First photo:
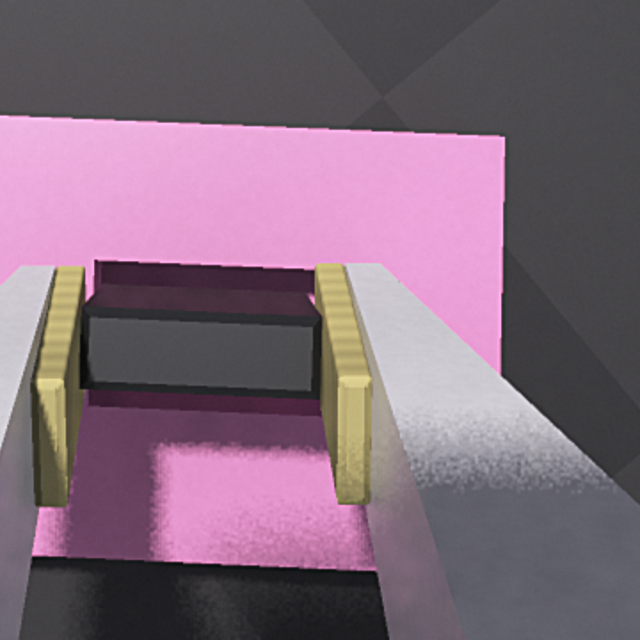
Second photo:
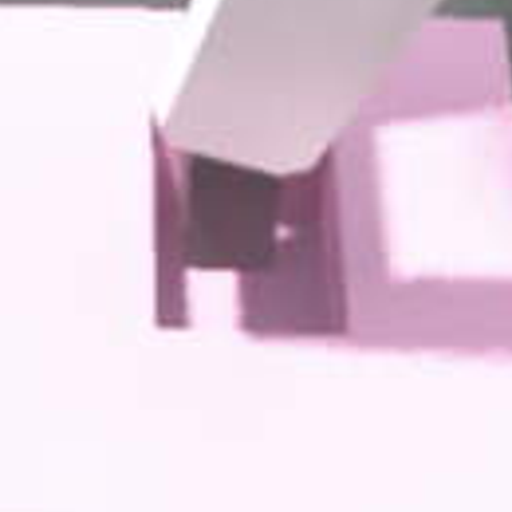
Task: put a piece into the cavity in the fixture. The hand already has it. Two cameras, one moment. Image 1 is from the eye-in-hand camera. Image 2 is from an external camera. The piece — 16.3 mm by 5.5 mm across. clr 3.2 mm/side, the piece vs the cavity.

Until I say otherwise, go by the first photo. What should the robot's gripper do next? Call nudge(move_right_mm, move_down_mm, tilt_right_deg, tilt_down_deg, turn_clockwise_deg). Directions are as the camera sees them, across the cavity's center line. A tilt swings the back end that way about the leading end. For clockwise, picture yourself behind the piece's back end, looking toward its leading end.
nudge(2.1, 1.7, 0, 0, 0)
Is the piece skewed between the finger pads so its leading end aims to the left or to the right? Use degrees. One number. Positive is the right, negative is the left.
1
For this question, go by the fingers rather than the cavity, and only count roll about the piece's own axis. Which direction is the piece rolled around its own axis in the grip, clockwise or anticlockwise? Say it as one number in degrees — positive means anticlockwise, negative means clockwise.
-3
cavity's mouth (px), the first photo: (228, 338)
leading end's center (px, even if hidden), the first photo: (202, 322)
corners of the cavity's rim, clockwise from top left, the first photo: (94, 259), (367, 271), (363, 418), (87, 406)
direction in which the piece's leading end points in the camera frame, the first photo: [0.01, 0.11, 0.99]
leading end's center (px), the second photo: (224, 195)
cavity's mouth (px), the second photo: (246, 217)
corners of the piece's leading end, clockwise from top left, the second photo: (188, 123), (254, 124), (262, 272), (193, 270)
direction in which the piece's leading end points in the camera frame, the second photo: [0.02, 0.78, 0.63]
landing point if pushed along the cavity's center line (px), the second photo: (221, 238)
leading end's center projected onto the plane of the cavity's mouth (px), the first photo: (202, 317)
